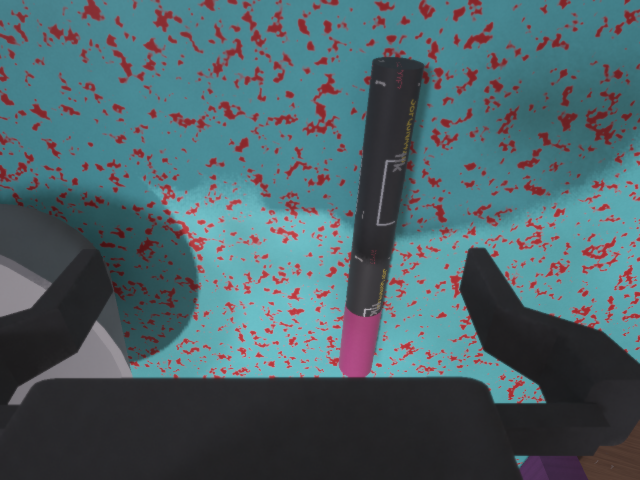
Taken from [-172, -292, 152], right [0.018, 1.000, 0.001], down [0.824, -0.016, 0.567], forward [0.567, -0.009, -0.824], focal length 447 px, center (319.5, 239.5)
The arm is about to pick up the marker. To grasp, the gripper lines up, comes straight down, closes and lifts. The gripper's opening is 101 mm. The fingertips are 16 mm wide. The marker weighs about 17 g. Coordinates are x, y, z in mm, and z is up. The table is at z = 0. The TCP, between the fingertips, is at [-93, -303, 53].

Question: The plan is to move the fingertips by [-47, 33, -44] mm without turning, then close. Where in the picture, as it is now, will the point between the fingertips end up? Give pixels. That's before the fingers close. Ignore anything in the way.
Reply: [391, 58]

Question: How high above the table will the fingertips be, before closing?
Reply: 9 mm

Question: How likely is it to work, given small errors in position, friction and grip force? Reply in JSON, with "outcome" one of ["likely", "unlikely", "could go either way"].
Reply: {"outcome": "could go either way"}

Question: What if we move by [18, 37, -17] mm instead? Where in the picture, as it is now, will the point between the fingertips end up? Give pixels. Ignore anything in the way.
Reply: [401, 280]

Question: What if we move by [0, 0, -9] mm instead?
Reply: [287, 253]
